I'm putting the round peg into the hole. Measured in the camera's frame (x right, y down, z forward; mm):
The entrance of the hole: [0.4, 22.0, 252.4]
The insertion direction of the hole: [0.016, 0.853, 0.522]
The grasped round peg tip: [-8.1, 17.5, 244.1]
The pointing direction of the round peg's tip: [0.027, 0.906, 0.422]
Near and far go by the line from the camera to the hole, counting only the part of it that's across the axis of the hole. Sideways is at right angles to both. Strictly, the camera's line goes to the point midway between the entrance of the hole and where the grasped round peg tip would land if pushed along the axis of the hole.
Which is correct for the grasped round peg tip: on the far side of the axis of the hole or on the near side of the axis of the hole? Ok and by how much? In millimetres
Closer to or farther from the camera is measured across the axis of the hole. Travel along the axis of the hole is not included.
Near side, 4.4 mm
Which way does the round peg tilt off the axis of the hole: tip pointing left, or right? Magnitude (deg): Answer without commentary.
0 deg
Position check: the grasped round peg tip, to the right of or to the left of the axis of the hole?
Left
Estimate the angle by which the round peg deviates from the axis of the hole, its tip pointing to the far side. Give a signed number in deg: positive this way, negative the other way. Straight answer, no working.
-7
